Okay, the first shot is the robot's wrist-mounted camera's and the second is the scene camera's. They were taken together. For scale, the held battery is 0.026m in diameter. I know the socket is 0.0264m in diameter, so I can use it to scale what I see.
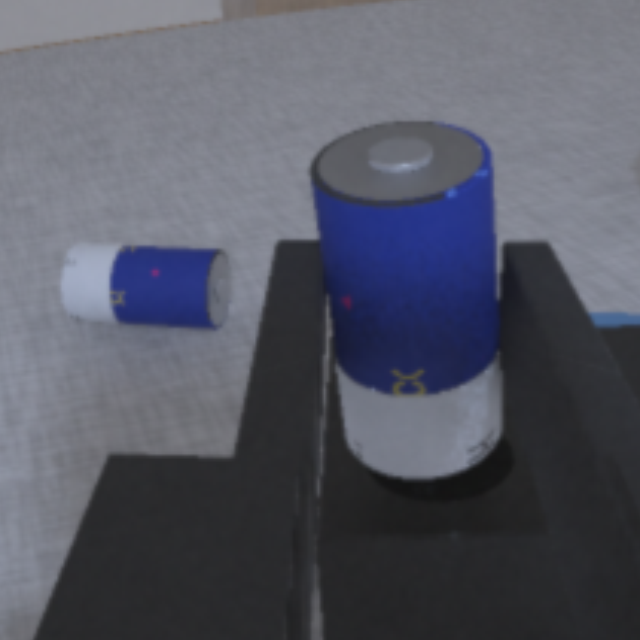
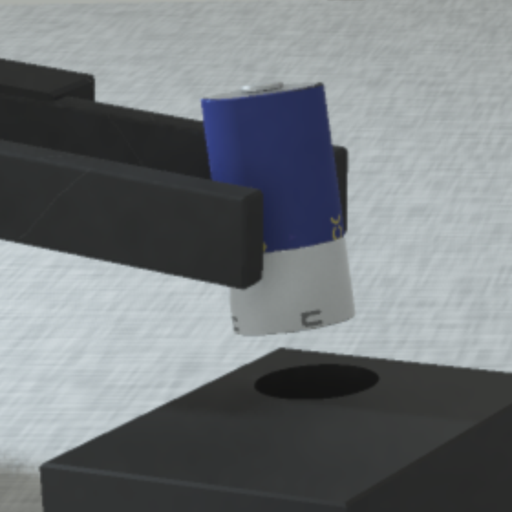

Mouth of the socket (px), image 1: (439, 457)
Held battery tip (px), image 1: (423, 425)
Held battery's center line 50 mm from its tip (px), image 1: (400, 158)
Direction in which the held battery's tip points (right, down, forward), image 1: [0.13, 0.86, 0.50]
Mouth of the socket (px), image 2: (316, 381)
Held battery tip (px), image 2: (294, 324)
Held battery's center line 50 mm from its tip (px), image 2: (262, 90)
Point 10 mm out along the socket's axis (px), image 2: (314, 335)
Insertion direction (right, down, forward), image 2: [0.03, 0.97, 0.23]
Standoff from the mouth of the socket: 11.1 mm
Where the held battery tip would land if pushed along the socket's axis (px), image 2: (297, 374)
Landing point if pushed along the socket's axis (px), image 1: (423, 479)
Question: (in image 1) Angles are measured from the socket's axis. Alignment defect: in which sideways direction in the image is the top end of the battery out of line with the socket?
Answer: Left
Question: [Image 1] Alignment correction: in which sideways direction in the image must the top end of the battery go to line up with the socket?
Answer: Right
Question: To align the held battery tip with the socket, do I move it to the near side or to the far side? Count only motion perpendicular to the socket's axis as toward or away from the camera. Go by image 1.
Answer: Far side
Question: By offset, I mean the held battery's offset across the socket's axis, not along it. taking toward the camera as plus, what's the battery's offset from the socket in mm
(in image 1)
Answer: +6.7 mm
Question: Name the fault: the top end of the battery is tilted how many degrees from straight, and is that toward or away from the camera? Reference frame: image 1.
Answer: 8 degrees toward the camera
